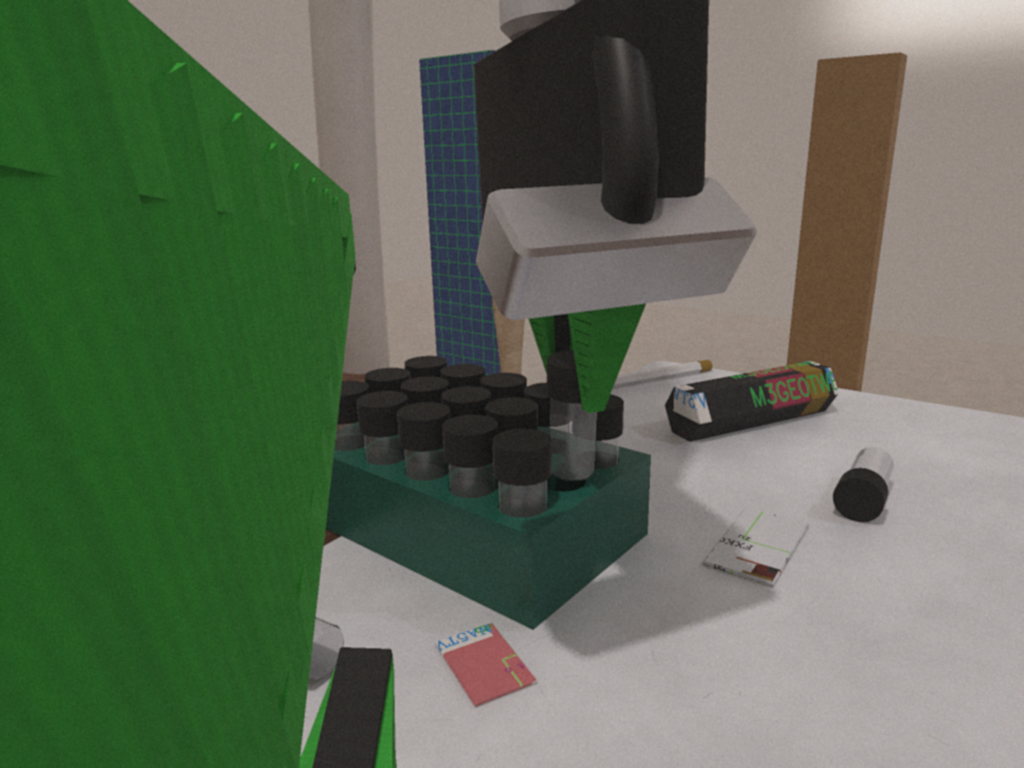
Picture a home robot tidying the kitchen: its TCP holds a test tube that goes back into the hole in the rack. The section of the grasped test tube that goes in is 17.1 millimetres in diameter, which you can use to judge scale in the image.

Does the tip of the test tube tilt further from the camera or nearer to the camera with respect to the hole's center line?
further
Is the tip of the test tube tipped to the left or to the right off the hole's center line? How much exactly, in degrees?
2° left
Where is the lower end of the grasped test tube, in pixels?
(571, 471)
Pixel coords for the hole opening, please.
(562, 481)
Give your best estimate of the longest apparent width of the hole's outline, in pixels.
47
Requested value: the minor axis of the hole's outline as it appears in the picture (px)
21
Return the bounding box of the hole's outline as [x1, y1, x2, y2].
[539, 471, 585, 491]
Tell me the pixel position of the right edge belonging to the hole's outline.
(585, 481)
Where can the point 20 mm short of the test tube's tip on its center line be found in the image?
(572, 423)
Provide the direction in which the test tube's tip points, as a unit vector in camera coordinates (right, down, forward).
[0.00, 0.93, 0.37]
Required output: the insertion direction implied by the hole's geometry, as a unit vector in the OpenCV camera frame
[0.02, 0.95, 0.31]
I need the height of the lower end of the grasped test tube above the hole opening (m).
0.0037
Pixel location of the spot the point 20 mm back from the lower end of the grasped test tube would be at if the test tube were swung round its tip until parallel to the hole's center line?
(571, 422)
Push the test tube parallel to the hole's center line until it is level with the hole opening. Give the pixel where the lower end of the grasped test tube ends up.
(571, 480)
